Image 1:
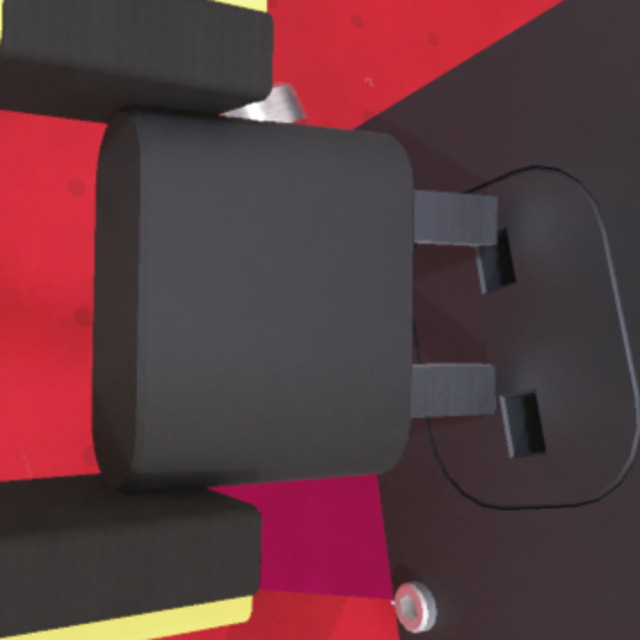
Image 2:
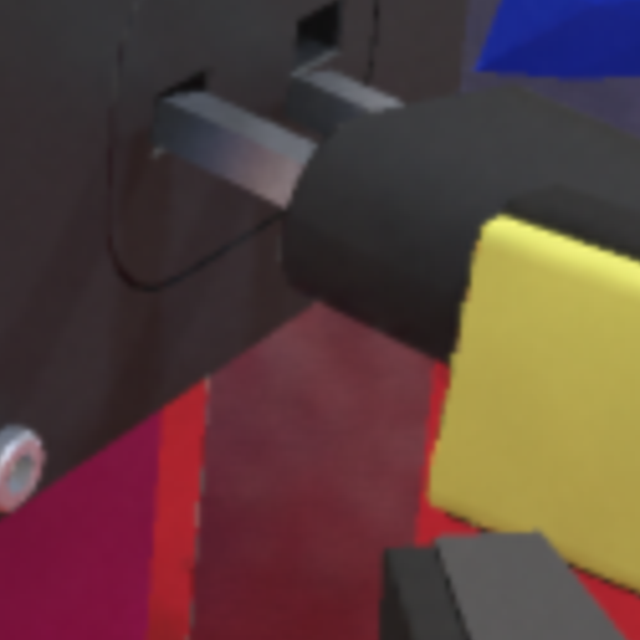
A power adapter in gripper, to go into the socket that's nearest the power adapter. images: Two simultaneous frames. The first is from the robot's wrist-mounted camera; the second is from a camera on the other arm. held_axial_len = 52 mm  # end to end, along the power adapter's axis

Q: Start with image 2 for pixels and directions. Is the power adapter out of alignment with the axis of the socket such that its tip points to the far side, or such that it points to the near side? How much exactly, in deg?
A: 2° to the near side

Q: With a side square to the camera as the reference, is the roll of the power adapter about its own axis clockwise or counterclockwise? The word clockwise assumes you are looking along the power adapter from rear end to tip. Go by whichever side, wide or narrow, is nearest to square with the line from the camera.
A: counterclockwise

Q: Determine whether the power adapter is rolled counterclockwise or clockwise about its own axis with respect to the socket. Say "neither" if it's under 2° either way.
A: clockwise

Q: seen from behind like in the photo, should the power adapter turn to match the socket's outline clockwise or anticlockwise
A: anticlockwise

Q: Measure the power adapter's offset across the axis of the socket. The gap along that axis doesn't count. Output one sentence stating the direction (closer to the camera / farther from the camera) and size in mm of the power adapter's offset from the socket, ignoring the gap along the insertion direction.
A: The power adapter is 4.0 mm closer to the camera.
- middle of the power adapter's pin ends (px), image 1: (487, 304)
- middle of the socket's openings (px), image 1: (508, 340)
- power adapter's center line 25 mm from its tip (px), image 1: (327, 302)
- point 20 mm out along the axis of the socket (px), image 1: (391, 340)
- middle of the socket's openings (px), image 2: (253, 72)
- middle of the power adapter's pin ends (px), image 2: (239, 102)
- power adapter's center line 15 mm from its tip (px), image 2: (379, 167)
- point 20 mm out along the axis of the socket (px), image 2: (442, 140)
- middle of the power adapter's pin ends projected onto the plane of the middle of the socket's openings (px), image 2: (221, 95)
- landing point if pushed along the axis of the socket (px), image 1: (498, 305)
